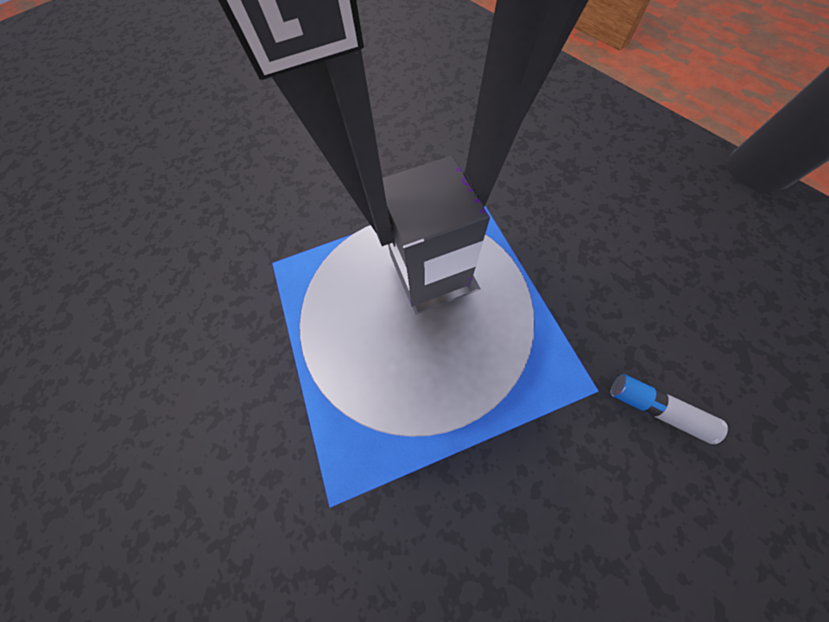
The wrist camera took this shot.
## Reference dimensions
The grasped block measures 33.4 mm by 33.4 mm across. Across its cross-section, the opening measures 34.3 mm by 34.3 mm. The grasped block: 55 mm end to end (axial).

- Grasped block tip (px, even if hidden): (429,270)
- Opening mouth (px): (435,273)

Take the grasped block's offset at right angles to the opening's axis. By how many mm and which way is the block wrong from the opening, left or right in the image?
3.1 mm left

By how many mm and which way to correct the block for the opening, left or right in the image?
3.1 mm right
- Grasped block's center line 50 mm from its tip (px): (429,206)
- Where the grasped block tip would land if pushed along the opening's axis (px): (429,273)
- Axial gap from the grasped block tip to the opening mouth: 3.8 mm

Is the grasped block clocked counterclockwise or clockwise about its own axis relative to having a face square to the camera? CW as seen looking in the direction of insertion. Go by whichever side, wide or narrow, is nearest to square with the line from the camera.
Counterclockwise
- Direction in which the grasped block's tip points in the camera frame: [0.04, 0.37, 0.93]
